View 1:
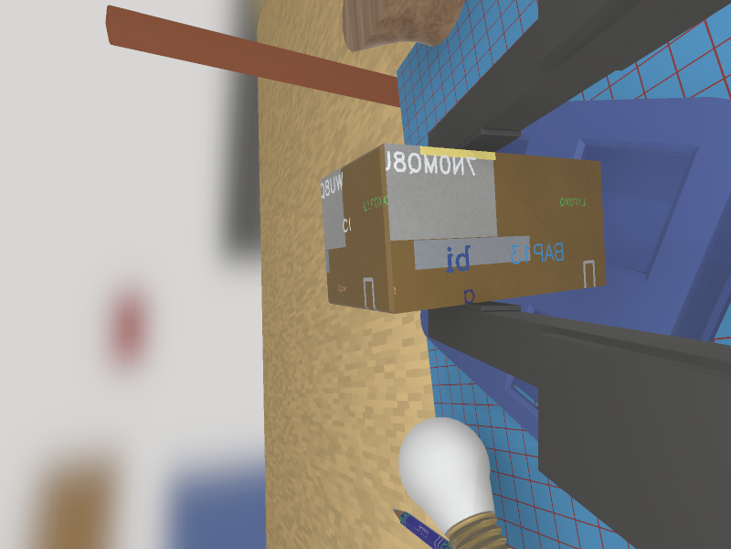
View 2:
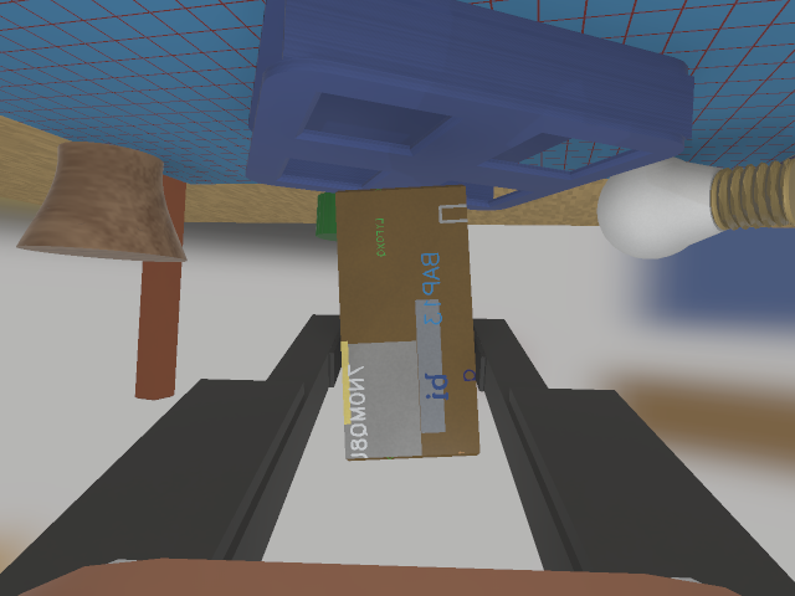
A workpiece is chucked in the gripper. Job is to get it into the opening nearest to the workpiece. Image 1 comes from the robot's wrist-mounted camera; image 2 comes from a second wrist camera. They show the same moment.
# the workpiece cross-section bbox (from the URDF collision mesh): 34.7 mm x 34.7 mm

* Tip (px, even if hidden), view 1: (552, 229)
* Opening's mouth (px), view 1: (610, 204)
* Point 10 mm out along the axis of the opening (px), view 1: (589, 201)
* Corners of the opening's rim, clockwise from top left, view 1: (582, 143), (689, 152), (642, 273), (552, 242)
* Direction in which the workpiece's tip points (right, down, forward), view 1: [0.89, -0.07, 0.46]
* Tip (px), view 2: (401, 203)
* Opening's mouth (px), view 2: (372, 129)
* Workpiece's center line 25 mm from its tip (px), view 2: (405, 286)
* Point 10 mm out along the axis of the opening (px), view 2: (370, 163)
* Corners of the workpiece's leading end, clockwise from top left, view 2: (338, 190), (462, 184), (452, 213), (351, 218)
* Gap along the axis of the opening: 0.0200 m
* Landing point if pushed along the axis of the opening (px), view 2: (404, 136)
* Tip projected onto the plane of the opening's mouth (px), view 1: (595, 233)
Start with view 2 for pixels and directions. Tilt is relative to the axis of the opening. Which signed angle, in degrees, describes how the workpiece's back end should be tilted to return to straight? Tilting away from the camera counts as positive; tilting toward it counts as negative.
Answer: +4°
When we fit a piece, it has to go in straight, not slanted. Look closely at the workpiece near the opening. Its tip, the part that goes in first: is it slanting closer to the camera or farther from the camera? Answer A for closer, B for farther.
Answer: B
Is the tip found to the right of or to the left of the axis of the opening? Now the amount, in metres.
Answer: 0.0095 m right
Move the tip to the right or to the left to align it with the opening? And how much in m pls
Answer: 0.0095 m left
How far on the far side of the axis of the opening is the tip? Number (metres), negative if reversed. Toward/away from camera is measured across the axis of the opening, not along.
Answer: 0.0047
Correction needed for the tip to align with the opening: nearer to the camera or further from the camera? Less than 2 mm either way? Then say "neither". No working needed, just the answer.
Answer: Nearer
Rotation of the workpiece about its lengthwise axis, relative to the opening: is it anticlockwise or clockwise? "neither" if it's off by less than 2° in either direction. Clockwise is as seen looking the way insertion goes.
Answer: Anticlockwise
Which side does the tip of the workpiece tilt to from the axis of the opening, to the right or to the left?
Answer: Left
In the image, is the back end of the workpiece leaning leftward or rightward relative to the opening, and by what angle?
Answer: Rightward, 6°
